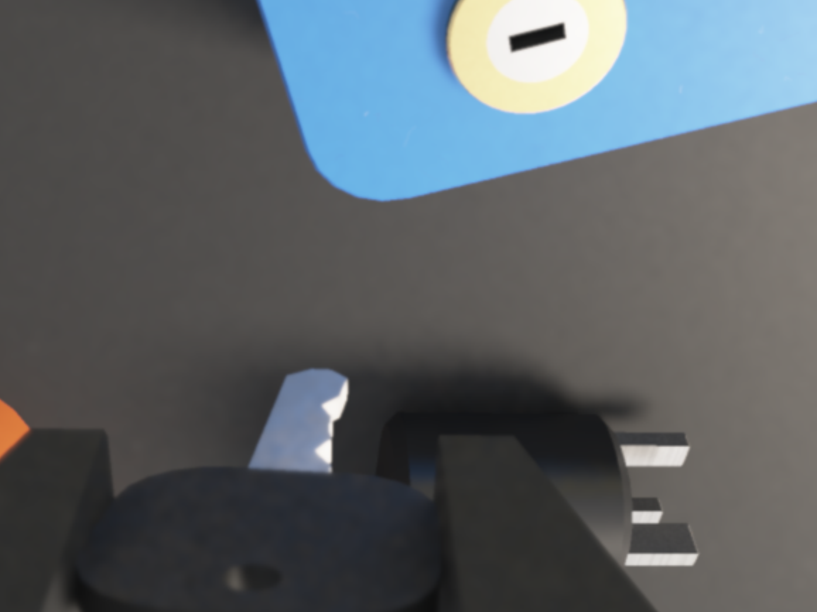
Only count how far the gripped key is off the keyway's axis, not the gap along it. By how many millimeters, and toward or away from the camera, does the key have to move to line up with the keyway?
10 mm toward the camera.
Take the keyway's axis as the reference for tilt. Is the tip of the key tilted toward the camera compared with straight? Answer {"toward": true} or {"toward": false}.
{"toward": false}
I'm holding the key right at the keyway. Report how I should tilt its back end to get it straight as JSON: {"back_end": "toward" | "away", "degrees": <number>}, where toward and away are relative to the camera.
{"back_end": "away", "degrees": 29.5}
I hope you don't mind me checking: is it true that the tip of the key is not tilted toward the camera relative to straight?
Yes
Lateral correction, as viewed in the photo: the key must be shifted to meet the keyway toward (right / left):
Right
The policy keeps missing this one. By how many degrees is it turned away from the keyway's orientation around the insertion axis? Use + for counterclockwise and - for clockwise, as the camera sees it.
-15.4°
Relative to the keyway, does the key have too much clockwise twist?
Yes.
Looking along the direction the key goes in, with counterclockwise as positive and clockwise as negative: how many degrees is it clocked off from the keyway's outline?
-15.4°
